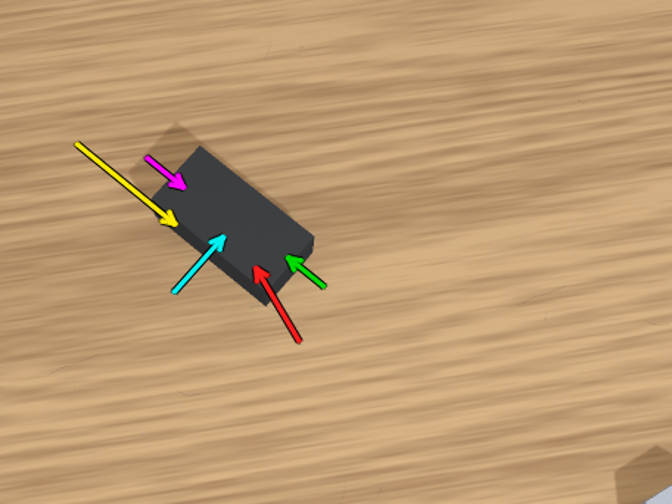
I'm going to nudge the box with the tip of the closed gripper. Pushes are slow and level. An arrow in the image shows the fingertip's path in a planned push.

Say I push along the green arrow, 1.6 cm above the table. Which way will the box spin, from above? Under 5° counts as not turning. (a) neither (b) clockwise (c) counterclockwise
a
